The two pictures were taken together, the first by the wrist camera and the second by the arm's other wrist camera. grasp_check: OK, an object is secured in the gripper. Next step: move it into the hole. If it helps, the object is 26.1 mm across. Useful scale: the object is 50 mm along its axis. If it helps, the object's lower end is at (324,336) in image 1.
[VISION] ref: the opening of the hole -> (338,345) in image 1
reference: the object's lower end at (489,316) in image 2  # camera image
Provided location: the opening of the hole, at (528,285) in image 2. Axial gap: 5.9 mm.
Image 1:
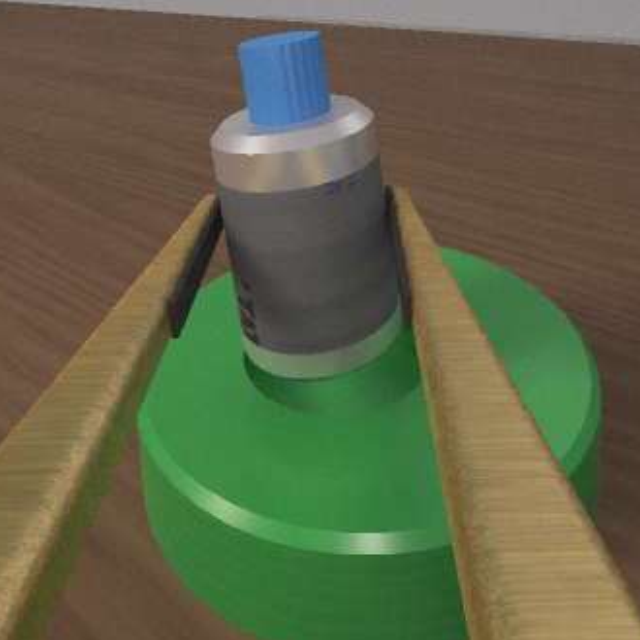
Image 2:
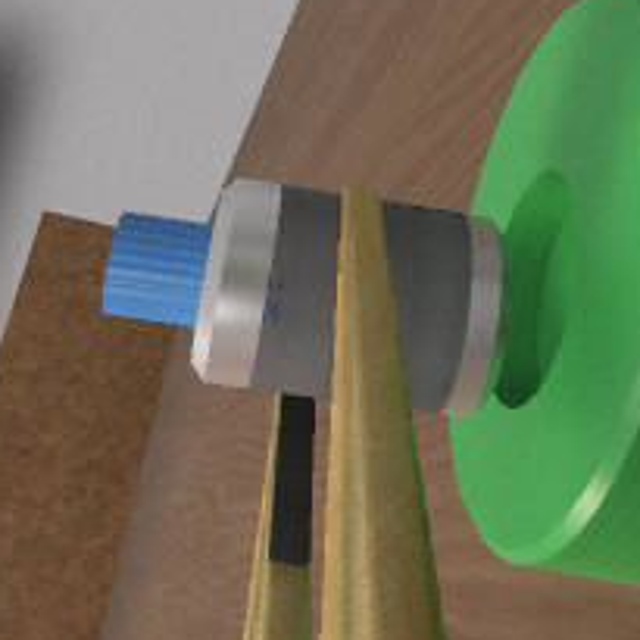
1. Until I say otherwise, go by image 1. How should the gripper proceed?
Tilt the object's rear end 5.8° right, pivoting on its leading end. Shift the object 5.9 mm farther from the camera. Then push it straight in.

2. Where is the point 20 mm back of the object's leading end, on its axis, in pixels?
(306,220)

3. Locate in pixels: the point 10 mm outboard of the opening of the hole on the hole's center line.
(335,292)

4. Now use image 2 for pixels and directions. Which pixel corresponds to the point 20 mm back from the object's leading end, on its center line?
(342,295)

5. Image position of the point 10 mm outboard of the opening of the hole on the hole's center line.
(460,269)

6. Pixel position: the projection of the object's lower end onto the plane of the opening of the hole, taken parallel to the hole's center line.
(530,325)

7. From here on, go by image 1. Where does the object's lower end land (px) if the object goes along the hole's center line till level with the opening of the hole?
(326,369)

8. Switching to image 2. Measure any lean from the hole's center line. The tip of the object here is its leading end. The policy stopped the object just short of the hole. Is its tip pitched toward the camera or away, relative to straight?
Its tip is pitched toward the camera.

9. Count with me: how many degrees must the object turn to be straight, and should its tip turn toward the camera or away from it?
4.1 degrees, away from the camera.
